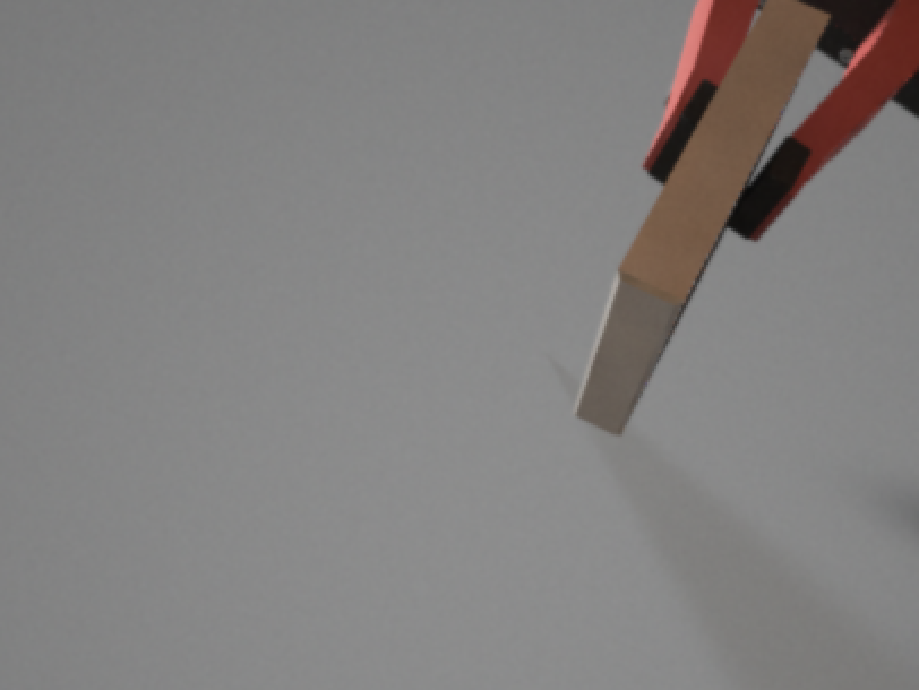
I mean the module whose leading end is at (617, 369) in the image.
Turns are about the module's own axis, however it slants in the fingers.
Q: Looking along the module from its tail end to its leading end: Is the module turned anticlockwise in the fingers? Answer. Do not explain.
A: No

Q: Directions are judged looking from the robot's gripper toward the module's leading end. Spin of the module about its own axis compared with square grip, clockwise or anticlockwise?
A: Clockwise
